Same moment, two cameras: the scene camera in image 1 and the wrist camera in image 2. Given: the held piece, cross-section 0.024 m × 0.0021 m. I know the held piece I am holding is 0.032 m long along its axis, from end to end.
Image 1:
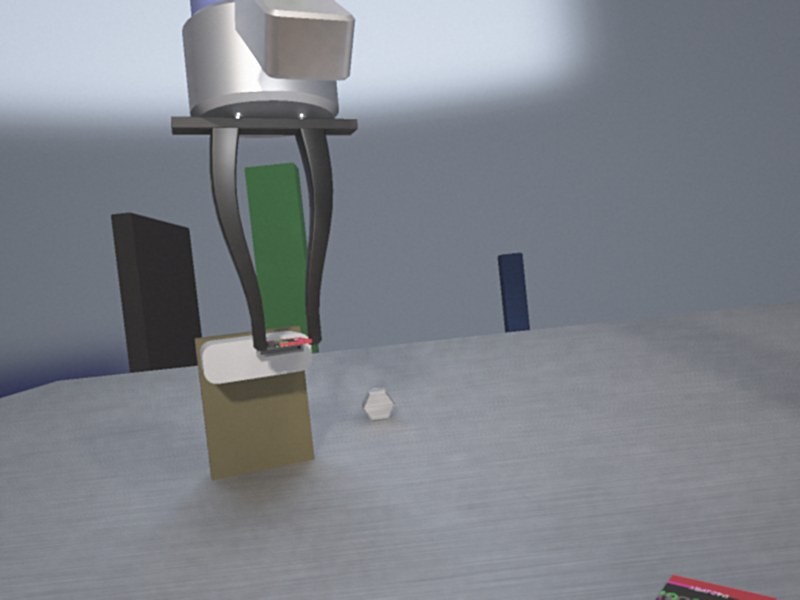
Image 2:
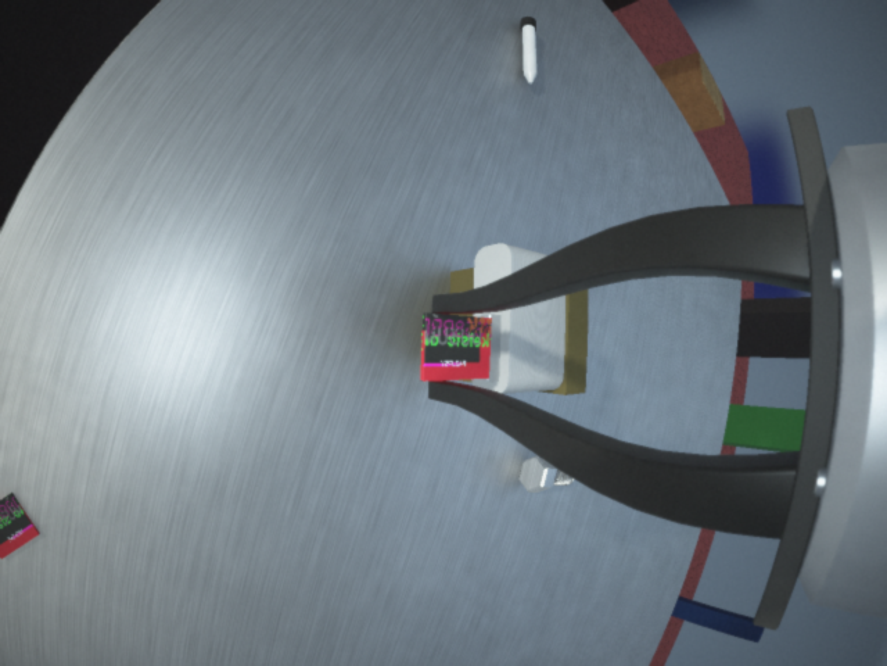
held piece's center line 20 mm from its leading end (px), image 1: (286, 342)

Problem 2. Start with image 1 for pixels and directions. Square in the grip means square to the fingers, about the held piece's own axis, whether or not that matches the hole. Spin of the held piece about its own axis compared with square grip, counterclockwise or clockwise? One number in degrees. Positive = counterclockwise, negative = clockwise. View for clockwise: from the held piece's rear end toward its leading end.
0.0
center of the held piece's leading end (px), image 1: (280, 341)

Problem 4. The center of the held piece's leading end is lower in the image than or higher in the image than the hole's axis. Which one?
higher
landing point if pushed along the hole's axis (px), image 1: (279, 340)
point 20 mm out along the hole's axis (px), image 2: (445, 347)
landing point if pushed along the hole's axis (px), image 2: (493, 348)
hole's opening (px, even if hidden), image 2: (484, 347)
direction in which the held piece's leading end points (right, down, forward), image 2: [0.79, 0.04, 0.61]
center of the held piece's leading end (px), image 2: (489, 348)
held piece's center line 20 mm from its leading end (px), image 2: (449, 347)
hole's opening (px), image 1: (281, 350)
